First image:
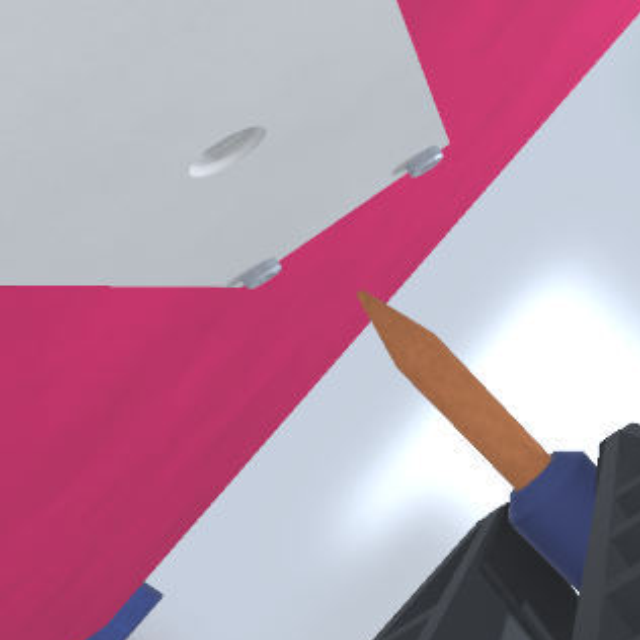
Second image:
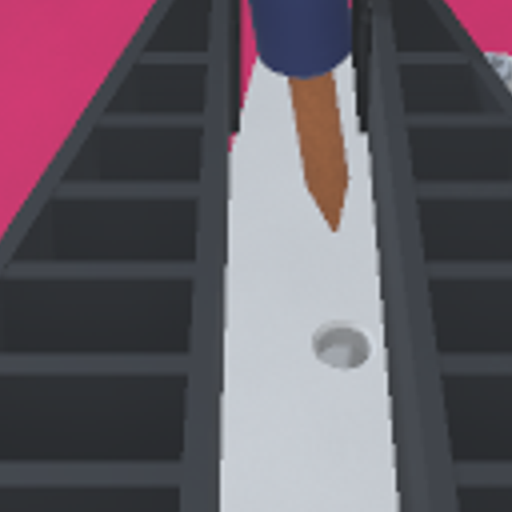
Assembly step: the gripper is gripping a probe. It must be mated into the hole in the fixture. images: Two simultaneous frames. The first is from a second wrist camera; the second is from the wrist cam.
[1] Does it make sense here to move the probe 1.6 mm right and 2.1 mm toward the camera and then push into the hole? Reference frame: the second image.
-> No. Tilt the probe's back end 8° right, pivoting on its tip. Then make that move, and push it straight in.
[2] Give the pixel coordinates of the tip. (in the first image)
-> [359, 292]
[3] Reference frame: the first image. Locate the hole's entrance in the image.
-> [228, 152]
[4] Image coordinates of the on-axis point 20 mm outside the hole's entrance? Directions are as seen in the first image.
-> [358, 323]
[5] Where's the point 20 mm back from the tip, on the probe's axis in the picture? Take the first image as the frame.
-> [491, 429]
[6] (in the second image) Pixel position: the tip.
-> [334, 230]
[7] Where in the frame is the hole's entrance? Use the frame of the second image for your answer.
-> [344, 343]
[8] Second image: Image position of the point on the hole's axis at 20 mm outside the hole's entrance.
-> [348, 226]
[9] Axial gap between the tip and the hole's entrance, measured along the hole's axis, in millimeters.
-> 17.3 mm
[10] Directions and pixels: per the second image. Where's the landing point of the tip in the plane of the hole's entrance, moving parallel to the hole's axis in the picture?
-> [332, 330]
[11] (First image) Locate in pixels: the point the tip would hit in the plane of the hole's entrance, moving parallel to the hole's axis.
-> [249, 145]
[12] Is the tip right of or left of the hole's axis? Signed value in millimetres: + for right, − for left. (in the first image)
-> 2.1
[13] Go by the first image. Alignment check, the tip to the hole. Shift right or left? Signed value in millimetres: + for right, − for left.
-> -2.1
